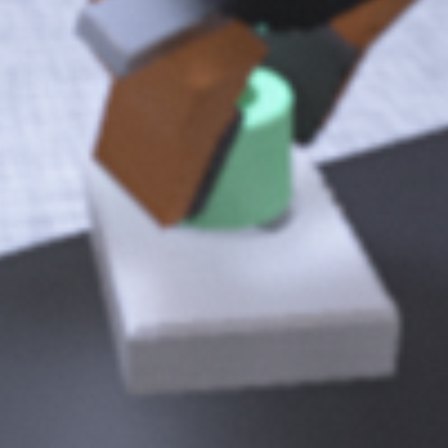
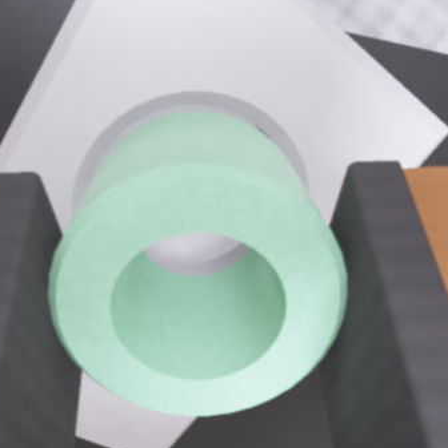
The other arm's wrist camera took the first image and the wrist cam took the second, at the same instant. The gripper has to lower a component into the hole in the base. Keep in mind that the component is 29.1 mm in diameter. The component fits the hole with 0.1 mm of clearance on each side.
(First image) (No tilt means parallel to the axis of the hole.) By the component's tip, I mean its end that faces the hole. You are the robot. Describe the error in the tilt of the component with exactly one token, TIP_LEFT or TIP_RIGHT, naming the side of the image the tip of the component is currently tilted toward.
TIP_RIGHT
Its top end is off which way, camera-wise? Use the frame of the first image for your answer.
Toward the camera.
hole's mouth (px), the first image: [222, 200]
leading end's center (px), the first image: [222, 192]
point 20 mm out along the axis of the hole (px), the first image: [226, 112]
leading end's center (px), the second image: [195, 221]
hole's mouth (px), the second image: [193, 216]
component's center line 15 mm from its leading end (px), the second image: [197, 275]
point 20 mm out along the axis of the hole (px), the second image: [218, 291]
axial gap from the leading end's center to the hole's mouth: 0.19 cm
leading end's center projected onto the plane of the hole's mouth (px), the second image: [193, 216]
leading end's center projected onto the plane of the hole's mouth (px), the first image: [222, 200]
